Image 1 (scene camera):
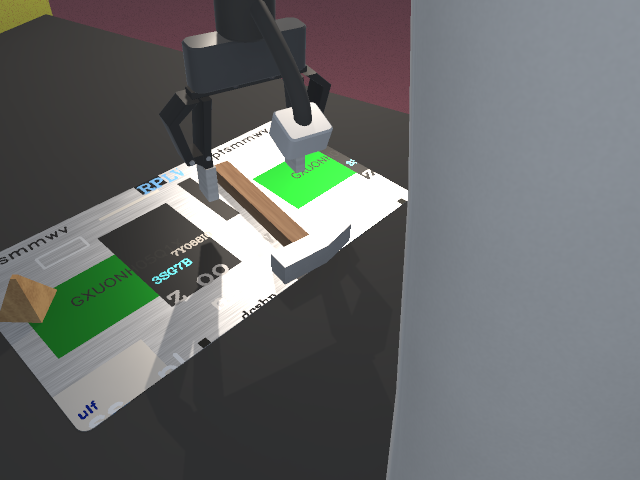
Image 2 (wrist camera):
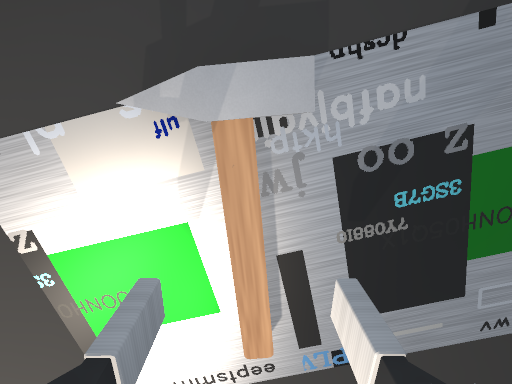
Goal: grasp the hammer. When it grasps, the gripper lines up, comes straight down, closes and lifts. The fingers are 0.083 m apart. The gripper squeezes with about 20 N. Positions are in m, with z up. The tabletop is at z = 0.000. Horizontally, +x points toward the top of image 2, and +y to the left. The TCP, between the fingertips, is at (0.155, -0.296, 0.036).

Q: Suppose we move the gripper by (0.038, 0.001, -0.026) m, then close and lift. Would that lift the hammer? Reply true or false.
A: true

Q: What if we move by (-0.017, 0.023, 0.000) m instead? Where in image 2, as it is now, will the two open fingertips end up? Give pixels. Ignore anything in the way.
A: (121, 326) and (284, 325)

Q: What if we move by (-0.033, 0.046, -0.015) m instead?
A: (101, 325) and (242, 325)

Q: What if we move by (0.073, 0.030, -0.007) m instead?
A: (73, 143) and (274, 147)

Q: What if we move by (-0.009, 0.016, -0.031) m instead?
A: (157, 272) and (289, 272)
